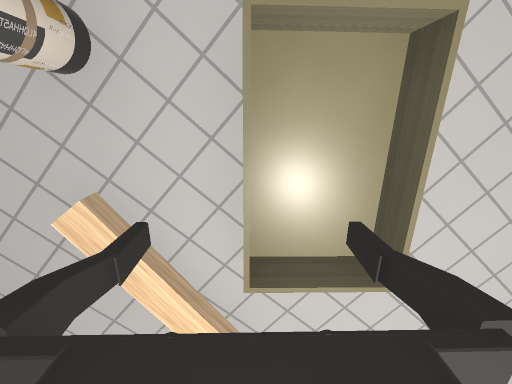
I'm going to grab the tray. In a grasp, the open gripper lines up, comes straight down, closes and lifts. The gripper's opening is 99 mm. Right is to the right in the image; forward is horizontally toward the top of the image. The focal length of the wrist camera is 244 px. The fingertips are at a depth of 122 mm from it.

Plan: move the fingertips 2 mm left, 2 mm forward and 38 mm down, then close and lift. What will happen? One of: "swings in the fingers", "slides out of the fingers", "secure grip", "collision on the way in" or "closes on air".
secure grip
